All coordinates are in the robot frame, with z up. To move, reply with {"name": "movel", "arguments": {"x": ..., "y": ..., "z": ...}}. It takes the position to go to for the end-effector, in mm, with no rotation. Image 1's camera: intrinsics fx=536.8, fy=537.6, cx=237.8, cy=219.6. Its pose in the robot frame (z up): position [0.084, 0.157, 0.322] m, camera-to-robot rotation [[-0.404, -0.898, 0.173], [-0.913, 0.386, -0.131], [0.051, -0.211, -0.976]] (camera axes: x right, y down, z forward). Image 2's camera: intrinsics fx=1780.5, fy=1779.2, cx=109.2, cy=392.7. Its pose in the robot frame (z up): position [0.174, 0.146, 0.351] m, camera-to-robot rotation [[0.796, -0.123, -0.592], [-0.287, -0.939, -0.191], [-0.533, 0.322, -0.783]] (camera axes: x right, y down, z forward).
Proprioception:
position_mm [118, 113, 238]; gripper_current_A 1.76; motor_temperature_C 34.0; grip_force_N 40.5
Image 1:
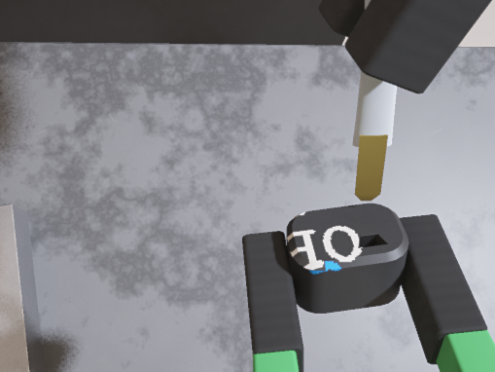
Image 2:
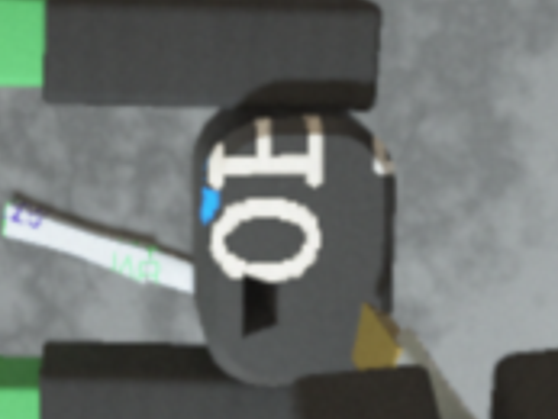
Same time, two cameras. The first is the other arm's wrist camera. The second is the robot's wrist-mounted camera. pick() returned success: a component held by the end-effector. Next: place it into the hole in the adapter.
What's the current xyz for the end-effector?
[118, 113, 238]
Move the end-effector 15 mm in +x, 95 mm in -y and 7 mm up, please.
{"name": "movel", "arguments": {"x": 133, "y": 18, "z": 245}}
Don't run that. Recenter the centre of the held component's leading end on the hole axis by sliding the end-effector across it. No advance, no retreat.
{"name": "movel", "arguments": {"x": 111, "y": 117, "z": 243}}
